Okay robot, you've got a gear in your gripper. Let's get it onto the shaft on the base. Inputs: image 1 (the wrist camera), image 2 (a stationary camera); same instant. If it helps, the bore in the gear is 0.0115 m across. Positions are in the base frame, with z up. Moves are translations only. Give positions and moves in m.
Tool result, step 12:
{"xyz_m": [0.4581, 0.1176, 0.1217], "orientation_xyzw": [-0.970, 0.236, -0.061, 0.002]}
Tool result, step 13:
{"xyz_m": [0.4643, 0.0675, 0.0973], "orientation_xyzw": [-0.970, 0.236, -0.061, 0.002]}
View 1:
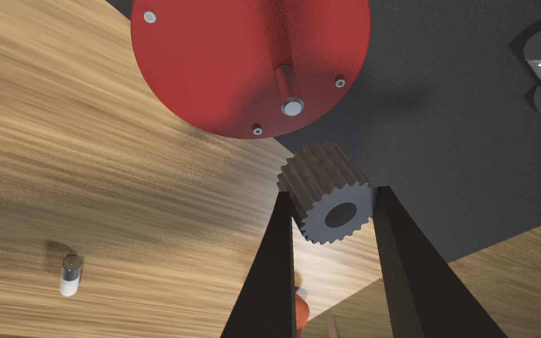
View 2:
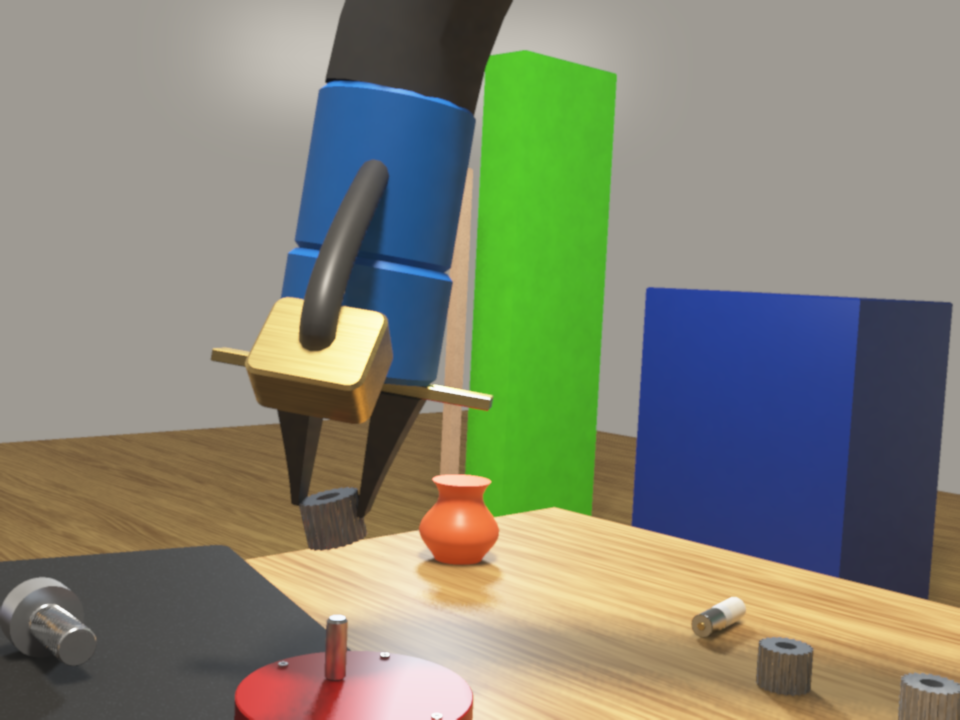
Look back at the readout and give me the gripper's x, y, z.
[0.4643, 0.0675, 0.0973]
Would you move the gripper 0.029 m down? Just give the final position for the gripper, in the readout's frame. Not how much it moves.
[0.4643, 0.0675, 0.0683]
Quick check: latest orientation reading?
[-0.970, 0.236, -0.061, 0.002]
